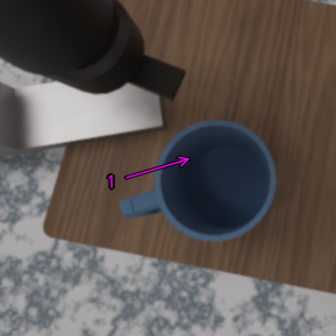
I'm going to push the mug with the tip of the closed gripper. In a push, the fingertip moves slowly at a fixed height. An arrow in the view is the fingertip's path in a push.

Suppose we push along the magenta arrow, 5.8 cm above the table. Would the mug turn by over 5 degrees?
Yes.
